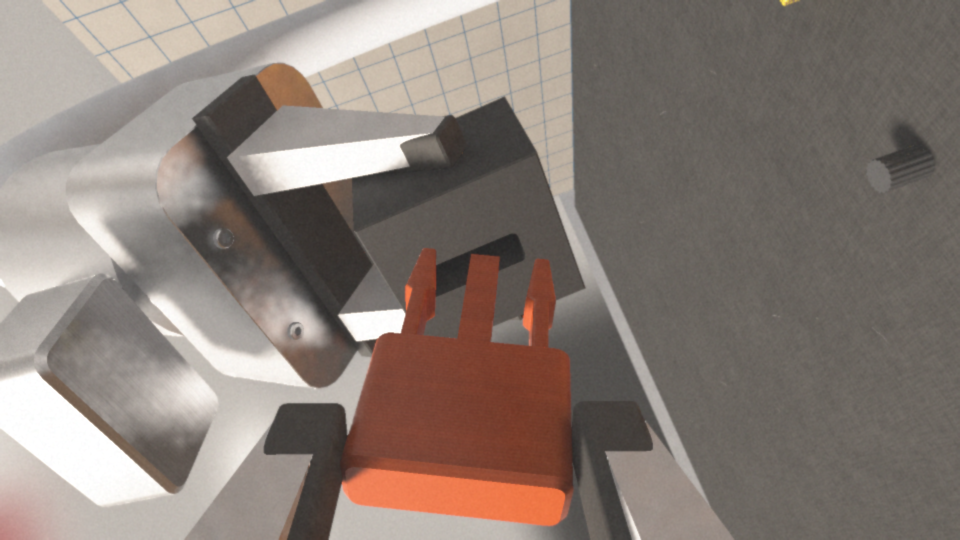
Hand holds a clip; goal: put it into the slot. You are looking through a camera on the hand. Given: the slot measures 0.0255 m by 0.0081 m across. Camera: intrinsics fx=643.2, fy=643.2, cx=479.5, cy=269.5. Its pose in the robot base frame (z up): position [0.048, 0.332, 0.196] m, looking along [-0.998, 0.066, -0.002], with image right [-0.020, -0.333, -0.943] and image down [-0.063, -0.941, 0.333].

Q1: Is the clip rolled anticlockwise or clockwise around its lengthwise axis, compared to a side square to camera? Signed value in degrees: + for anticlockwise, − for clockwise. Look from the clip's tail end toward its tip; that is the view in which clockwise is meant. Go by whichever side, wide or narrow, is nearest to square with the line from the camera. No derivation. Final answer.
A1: +3

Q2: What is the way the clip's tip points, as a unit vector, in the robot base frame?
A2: [-0.74, 0.61, -0.29]

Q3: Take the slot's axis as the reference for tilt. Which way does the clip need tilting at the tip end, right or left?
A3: Left

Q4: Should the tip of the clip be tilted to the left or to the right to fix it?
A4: The tip should be tilted to the left.

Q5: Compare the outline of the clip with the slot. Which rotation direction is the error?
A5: Clockwise

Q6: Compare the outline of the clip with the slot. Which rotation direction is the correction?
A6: Counterclockwise

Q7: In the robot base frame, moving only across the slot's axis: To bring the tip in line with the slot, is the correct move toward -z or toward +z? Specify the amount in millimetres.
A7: 3.5 mm +z

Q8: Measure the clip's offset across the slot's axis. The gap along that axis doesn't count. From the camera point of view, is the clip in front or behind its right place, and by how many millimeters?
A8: In front, 15.4 mm

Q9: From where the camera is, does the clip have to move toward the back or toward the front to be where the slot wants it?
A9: back

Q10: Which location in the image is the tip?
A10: x=484, y=270

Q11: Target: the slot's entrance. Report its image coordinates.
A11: x=468, y=267

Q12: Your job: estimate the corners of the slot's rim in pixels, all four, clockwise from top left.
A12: x=408, y=276, x=516, y=231, x=527, y=258, x=423, y=302

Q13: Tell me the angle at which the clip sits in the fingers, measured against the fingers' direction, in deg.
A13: 16

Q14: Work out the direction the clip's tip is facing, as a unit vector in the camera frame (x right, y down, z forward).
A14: [0.09, -0.62, 0.78]

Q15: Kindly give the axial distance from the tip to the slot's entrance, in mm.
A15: 23.0

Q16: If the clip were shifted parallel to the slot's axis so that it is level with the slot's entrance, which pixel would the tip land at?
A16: x=464, y=206

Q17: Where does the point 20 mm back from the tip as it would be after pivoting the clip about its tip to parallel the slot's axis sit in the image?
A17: x=508, y=344

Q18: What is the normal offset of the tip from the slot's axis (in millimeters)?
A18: 15.6
